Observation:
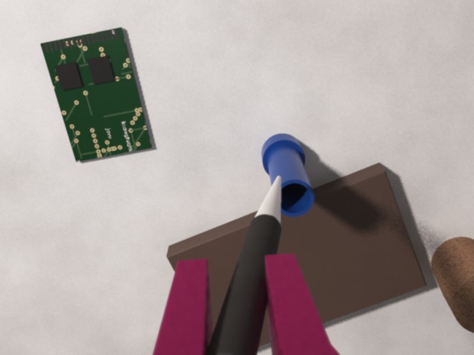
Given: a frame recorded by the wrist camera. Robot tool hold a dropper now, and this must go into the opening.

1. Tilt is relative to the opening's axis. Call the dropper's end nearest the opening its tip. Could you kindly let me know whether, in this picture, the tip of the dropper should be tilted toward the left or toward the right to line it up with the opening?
The tip should be tilted toward the left.

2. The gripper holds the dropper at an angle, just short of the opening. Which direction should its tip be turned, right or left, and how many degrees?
Left, 8.1 degrees

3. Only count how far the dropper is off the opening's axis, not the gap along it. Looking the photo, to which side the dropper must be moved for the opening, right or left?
Right

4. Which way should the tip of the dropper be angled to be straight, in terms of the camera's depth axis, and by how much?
Toward the camera, 4.4°

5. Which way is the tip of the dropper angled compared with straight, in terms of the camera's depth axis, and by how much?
Away from the camera, 4.4°

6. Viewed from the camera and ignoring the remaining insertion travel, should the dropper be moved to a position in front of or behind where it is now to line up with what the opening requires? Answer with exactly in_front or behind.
behind

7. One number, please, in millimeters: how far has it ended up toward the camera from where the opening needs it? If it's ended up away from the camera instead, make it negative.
+14.0 mm

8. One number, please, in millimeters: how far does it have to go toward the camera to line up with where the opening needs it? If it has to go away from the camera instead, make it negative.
-14.0 mm
